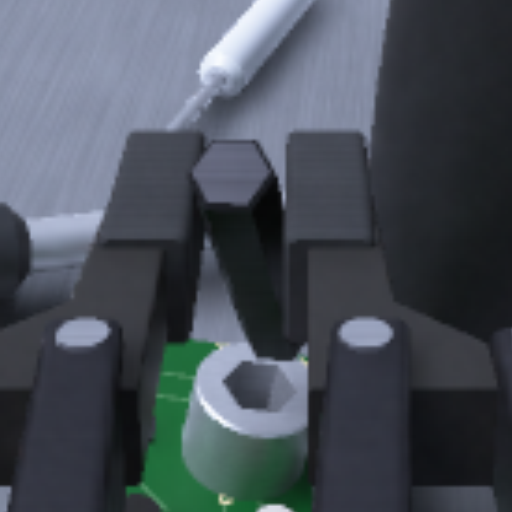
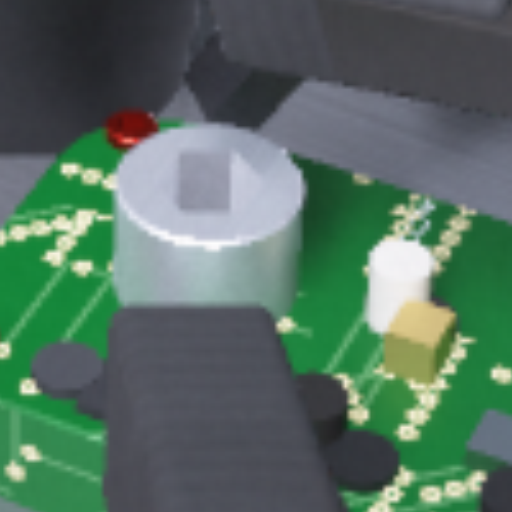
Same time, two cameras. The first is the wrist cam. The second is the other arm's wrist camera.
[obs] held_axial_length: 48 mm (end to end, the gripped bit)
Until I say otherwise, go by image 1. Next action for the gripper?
Tilt the gripped bit's top 11° right and 31° to the far side, pivoting on its bottom. Shift the gripped bit 1 mm left and 2 mm to the far side. Then guide it straight in.
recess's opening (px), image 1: (259, 386)
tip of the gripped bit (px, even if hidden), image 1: (277, 330)
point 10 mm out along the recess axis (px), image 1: (273, 332)
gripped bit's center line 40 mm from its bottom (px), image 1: (240, 205)
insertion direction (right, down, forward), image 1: [-0.20, 0.87, 0.45]
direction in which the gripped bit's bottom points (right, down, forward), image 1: [0.09, 0.57, 0.82]
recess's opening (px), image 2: (208, 181)
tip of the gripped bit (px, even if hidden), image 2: (230, 86)
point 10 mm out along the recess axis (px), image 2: (211, 99)
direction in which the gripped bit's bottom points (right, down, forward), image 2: [-0.21, 0.42, 0.88]
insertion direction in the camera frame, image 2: [0.06, 0.81, 0.58]
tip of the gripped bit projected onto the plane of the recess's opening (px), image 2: (227, 185)
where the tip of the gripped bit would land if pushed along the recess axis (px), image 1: (260, 395)
